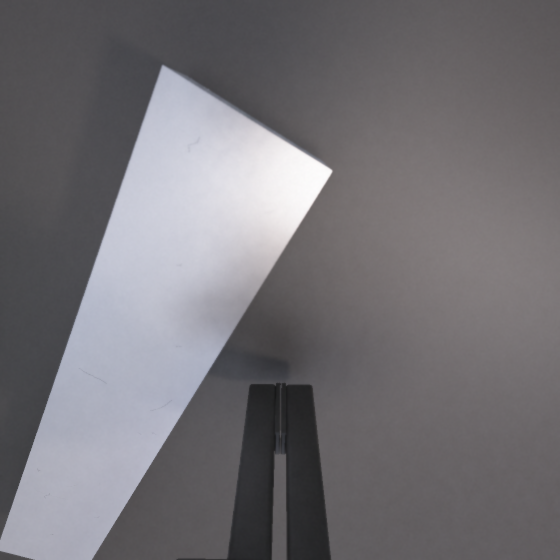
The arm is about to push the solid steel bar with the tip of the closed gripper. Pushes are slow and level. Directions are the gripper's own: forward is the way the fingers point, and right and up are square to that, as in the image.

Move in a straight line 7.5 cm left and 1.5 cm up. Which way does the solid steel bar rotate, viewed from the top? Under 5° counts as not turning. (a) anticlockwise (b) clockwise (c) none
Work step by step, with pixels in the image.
The push goes from [280, 392] to [74, 359].
In the image, it goes mostly left.
The center of mass is at [118, 405].
The push's line passes above the center of mass.
Pushing left, above the center of mass, turns it counterclockwise.
Answer: a

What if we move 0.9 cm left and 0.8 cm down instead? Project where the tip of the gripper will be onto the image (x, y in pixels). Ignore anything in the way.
[258, 407]

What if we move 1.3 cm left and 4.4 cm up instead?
[242, 288]
